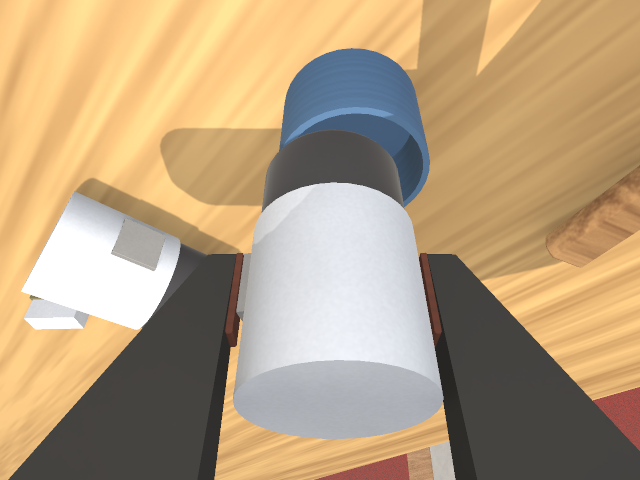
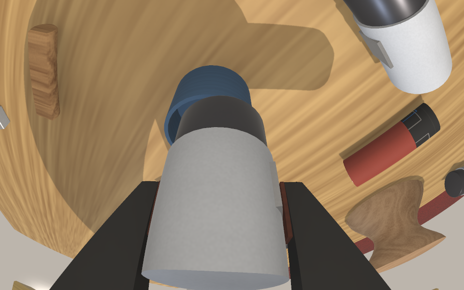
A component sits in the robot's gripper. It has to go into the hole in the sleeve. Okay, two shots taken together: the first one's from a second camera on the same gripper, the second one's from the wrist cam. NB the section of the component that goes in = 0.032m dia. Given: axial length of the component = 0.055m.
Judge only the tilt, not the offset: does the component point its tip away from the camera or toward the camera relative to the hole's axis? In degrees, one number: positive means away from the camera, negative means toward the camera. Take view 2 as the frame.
0
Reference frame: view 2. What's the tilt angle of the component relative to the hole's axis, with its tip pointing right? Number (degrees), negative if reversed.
1
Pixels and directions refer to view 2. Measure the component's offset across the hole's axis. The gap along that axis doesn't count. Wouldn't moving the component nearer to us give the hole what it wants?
No
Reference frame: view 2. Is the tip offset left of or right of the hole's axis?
right
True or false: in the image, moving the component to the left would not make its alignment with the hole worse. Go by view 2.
True
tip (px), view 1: (331, 181)
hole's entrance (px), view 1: (353, 172)
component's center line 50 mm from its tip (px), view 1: (336, 379)
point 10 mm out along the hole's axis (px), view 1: (354, 202)
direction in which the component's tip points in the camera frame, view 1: [0.00, -0.76, 0.65]
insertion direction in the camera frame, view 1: [0.01, -0.76, 0.65]
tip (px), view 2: (221, 129)
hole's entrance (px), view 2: (209, 134)
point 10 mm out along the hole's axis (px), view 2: (207, 152)
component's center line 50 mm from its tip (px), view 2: (215, 266)
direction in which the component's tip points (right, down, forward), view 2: [0.00, -0.70, 0.71]
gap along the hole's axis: 0 mm
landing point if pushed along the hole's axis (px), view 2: (221, 128)
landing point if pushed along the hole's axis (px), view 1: (331, 180)
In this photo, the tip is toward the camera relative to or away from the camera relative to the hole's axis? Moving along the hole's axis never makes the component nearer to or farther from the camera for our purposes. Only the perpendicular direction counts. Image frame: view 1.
away
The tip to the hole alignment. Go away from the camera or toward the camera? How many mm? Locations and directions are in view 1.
toward, 2 mm
